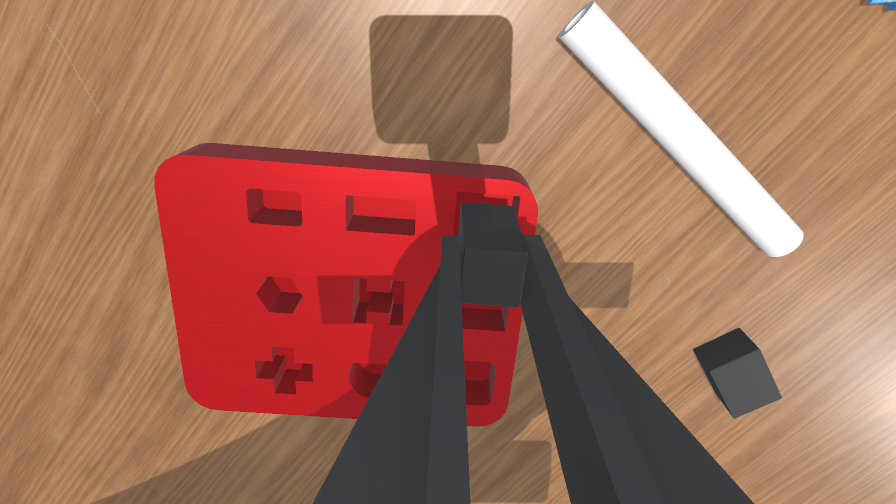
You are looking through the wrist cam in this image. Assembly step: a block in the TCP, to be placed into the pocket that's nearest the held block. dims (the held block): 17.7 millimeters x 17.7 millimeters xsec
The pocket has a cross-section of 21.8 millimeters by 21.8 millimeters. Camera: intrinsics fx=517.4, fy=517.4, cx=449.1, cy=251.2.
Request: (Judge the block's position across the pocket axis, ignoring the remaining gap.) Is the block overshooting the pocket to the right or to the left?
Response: left
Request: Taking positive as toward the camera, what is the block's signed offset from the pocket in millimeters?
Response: -1.3 mm
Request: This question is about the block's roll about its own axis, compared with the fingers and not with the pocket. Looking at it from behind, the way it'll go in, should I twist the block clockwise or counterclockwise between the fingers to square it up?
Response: counterclockwise
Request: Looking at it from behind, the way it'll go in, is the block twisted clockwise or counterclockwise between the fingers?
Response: clockwise
